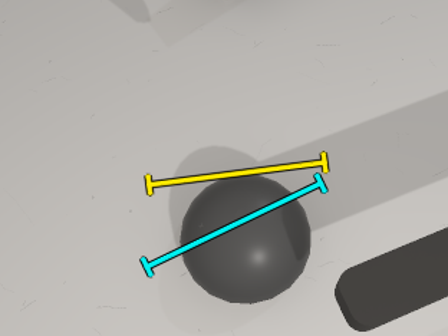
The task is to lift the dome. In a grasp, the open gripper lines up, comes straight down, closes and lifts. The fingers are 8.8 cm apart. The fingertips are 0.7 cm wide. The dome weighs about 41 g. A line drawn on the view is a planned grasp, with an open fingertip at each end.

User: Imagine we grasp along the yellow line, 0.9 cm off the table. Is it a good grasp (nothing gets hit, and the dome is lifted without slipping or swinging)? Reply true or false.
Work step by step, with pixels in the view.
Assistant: Open fingertips: (149, 184) and (324, 162)
Way in: clear.
The fingers overlap it by 0.6 cm from their tips.
They only catch its edge, so the first finger pushes it aside.
Answer: false
